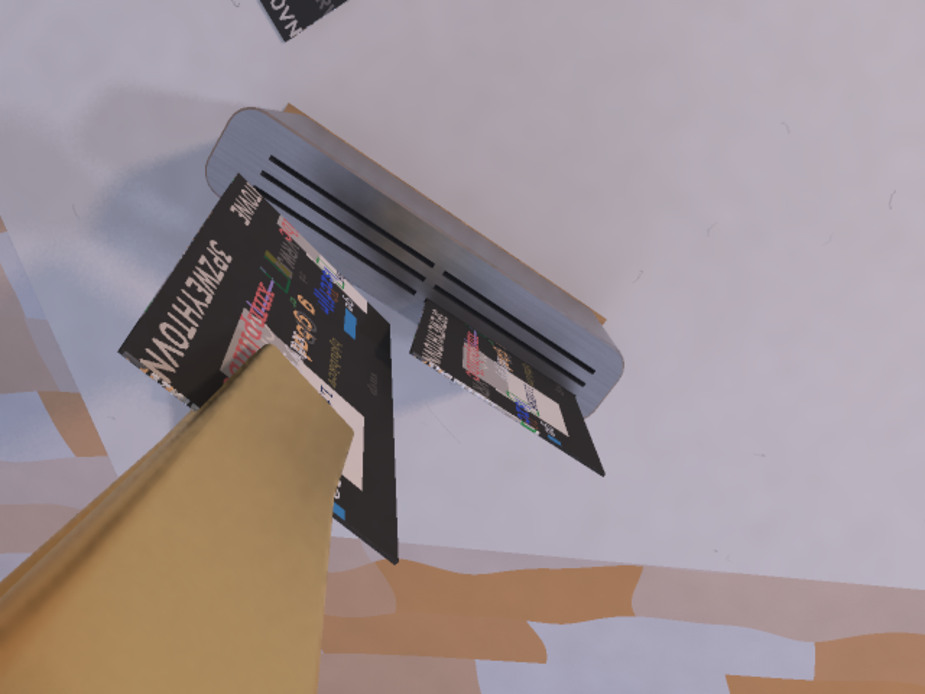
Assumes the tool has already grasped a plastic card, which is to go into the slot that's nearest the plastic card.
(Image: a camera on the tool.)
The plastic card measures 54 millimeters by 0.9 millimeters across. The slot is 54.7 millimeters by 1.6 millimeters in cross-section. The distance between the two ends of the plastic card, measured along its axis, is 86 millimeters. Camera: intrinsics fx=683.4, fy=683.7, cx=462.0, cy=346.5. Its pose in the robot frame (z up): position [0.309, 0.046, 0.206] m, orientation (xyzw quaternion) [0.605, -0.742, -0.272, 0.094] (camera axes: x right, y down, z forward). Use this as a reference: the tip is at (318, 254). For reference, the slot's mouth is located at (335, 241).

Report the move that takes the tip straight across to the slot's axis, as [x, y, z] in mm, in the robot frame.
[0.0, 0.0, 0.0]

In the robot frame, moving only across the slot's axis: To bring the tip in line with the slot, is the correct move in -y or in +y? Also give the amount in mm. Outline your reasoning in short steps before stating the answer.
Move right ≈ -0.1 mm, along [-0.25, -0.95, -0.17]
Move down in the image ≈ 0.0 mm, along [-0.95, 0.20, 0.26]
y: -0.1 × -0.95 + 0.0 × 0.2 = 0.1 mm
Final answer: +y, 0.1 mm

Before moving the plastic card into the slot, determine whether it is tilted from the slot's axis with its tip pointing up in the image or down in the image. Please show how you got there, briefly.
Tip at (318, 254)
50 mm back along its center line: (298, 349)
If it were straight, that would be at (258, 296)
The difference has a component of 55.5 px down in the image
At about 5.15 px/mm, that's 55.5 / 5.15 = 10.8 mm
Its rear end leans asin(10.8 / 50) = 12° that way, so its tip points up in the image
Final answer: Up

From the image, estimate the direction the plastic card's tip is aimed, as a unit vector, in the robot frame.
[0.03, 0.30, -0.95]

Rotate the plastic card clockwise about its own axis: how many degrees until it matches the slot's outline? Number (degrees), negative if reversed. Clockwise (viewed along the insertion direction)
-17

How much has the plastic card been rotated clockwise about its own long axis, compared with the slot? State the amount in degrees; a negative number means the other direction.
17

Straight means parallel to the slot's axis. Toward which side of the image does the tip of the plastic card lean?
Left

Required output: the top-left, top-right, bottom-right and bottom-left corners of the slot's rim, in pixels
(256, 186), (415, 290), (412, 294), (253, 190)

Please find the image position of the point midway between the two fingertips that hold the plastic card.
(287, 409)

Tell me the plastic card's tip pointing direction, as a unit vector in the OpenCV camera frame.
[-0.11, -0.48, 0.87]

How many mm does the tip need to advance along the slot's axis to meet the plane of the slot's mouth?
Can't tell exactly when looking along the axis: about 9 to 30 mm. A look from the side would settle it.

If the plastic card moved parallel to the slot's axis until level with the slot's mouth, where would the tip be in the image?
(336, 241)
